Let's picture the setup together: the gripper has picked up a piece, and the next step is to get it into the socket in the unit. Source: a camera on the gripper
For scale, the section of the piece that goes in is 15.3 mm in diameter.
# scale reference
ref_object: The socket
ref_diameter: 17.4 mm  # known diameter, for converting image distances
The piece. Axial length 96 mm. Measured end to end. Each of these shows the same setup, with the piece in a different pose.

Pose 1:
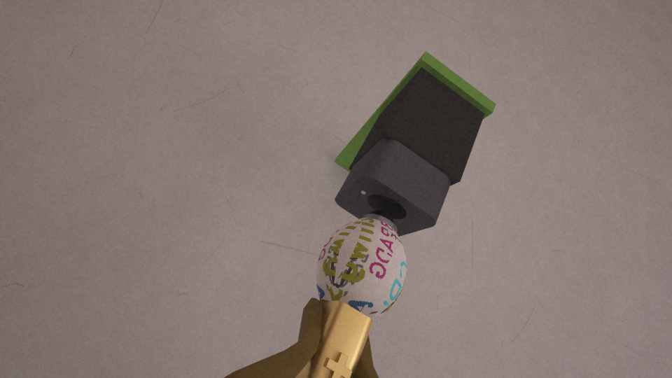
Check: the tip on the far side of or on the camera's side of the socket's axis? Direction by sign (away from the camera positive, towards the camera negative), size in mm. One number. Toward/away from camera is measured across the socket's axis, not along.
3.2

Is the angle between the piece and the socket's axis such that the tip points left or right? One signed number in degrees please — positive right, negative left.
-2

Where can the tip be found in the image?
(382, 216)

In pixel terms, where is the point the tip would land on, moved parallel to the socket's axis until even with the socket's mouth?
(385, 210)

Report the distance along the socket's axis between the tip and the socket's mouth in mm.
2.9 mm

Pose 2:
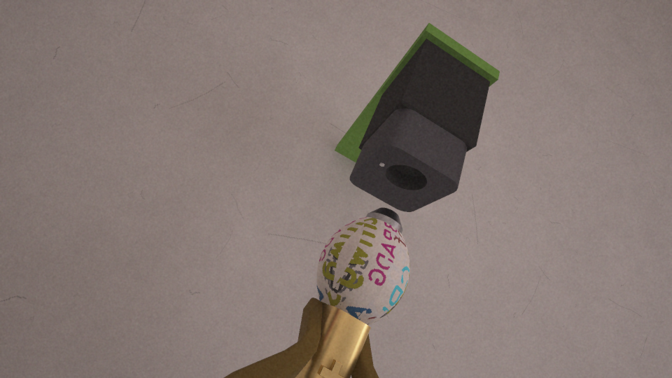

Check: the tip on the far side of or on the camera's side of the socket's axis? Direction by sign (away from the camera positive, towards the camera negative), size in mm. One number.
3.9

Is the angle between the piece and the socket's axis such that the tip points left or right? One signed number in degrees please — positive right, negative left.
5

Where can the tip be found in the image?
(388, 213)

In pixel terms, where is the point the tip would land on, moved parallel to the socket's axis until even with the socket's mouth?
(399, 181)

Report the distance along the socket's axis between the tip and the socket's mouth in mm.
16.1 mm

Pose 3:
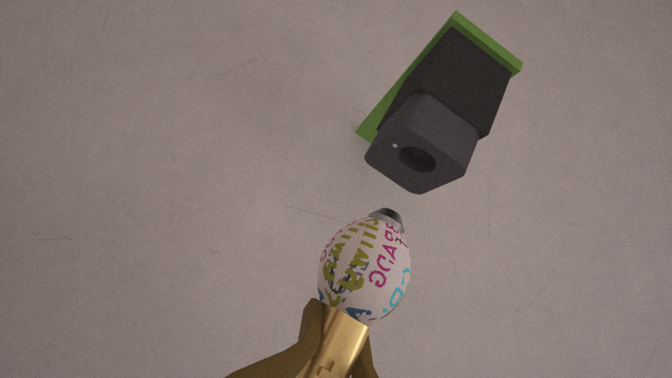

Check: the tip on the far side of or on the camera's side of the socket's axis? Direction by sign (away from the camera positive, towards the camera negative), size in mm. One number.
0.0

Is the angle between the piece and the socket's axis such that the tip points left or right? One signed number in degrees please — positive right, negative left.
0

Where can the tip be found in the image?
(390, 214)

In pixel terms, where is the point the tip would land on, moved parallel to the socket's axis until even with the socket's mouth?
(416, 160)

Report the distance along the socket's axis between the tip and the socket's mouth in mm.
28.2 mm

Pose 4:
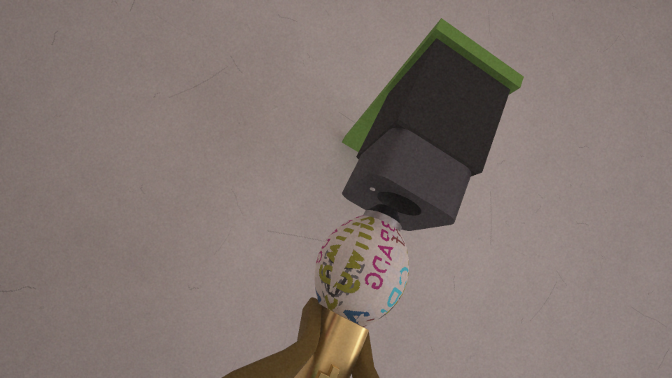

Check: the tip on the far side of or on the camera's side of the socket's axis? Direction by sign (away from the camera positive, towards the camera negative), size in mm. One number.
4.9

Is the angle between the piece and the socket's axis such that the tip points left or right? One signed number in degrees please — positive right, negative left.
0

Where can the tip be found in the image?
(387, 209)

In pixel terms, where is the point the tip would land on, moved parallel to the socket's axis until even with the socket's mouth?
(389, 204)

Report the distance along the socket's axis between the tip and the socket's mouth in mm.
2.2 mm

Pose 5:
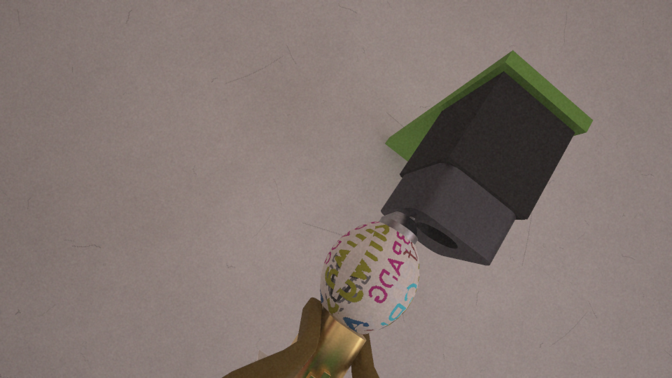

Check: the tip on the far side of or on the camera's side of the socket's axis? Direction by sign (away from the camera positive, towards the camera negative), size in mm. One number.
-6.5

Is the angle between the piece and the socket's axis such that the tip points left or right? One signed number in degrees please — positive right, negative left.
0

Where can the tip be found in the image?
(405, 218)

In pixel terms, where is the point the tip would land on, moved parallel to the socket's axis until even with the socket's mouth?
(408, 213)

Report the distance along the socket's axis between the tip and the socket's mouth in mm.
2.0 mm

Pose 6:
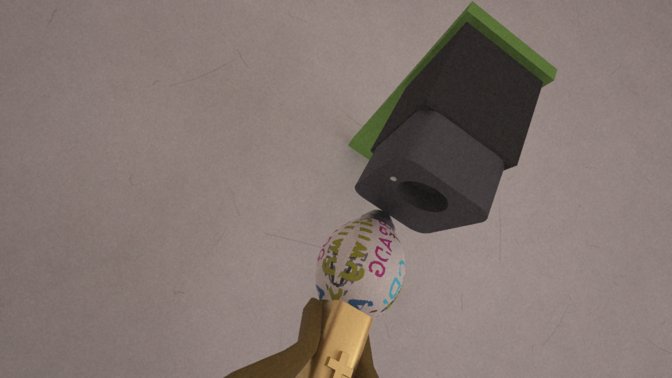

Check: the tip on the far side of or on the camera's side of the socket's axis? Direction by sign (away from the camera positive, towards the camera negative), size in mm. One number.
28.3

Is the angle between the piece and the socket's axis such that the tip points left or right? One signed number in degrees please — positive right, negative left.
-4

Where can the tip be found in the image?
(380, 216)

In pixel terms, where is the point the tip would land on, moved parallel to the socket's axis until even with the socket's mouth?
(381, 214)

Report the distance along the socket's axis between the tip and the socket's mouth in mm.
0.9 mm

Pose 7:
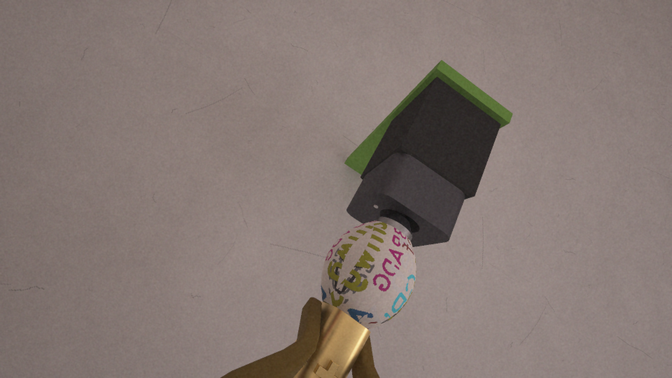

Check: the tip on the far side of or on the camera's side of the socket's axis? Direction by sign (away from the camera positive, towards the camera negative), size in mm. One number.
-4.0

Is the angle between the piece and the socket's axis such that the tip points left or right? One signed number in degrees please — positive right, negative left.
5

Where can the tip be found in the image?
(399, 219)

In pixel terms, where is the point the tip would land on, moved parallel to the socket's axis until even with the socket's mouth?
(400, 217)

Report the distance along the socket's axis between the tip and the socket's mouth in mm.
1.0 mm
